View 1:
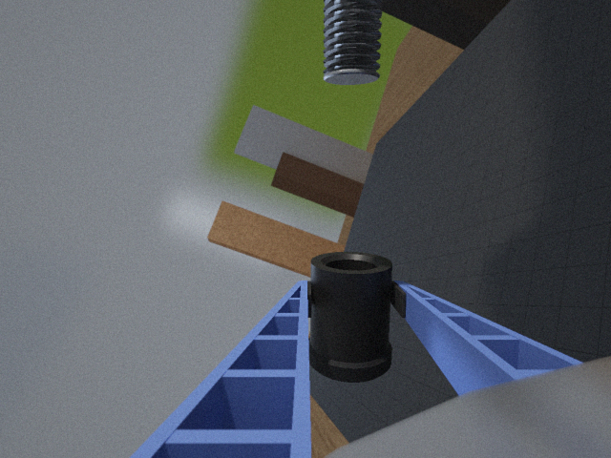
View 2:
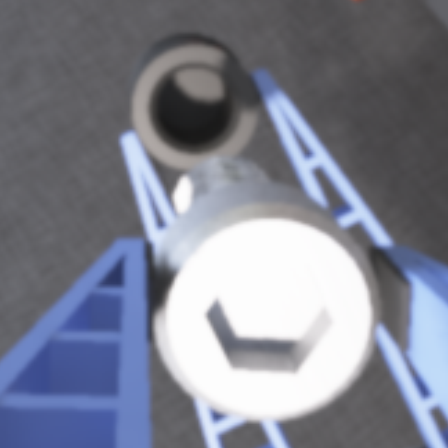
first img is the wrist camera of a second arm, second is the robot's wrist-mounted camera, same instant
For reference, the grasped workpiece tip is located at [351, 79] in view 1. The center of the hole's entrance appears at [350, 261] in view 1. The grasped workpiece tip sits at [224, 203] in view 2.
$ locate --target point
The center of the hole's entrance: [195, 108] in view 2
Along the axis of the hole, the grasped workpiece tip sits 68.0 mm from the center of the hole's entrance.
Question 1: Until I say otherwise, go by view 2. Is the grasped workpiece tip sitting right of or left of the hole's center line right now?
right
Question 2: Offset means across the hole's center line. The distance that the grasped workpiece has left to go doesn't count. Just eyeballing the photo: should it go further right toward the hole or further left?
It should go further left.
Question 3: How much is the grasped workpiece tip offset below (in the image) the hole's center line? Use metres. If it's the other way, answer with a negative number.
0.011
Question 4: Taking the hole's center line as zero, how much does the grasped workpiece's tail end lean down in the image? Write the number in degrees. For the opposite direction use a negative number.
1
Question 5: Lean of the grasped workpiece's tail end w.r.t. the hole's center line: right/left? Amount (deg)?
0°
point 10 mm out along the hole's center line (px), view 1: [351, 237]
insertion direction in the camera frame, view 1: [0.00, 0.98, 0.18]
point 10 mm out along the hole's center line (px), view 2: [197, 113]
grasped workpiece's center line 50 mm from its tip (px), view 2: [255, 282]
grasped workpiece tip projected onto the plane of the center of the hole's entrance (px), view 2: [202, 148]
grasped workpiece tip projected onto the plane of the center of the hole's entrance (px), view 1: [347, 269]
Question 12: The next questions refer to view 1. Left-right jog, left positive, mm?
-1 mm
